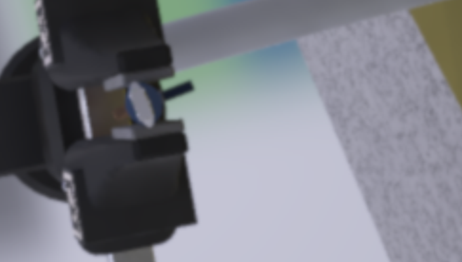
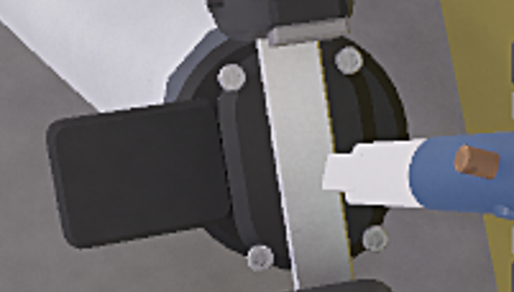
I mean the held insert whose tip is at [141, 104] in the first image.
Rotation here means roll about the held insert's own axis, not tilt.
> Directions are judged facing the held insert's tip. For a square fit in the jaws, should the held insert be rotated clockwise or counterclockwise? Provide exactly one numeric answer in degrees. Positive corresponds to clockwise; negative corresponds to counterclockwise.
12
